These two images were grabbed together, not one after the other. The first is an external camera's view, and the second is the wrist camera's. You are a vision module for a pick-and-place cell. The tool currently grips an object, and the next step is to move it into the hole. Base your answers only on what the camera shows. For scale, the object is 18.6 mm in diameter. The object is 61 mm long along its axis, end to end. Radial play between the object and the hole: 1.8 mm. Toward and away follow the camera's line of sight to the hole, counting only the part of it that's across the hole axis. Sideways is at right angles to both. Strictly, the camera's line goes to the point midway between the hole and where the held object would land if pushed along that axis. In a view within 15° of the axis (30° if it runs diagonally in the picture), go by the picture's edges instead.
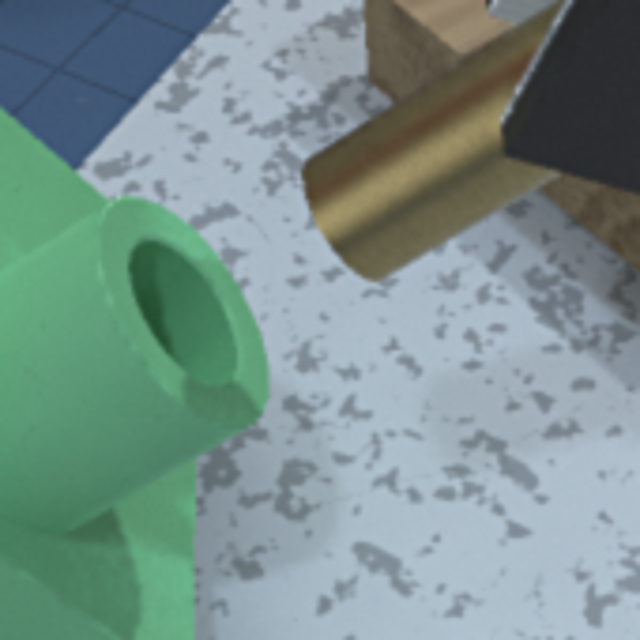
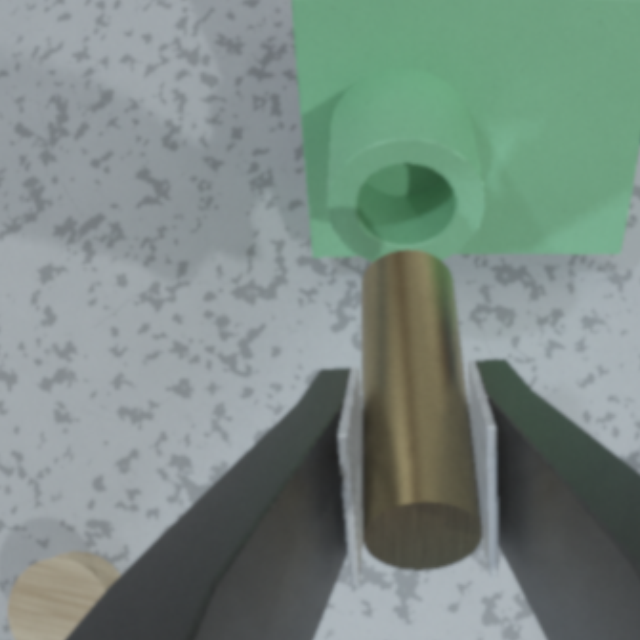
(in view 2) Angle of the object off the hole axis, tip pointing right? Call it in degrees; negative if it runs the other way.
0
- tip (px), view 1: (346, 218)
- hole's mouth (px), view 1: (187, 311)
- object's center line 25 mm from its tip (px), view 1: (497, 126)
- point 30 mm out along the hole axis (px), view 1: (356, 208)
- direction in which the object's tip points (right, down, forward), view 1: [-0.82, 0.37, 0.44]
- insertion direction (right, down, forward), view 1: [-0.82, 0.37, 0.44]
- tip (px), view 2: (407, 286)
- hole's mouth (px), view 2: (406, 206)
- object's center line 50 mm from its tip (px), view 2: (419, 483)
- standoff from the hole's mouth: 28 mm
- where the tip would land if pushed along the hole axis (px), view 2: (402, 207)
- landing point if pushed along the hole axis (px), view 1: (187, 316)
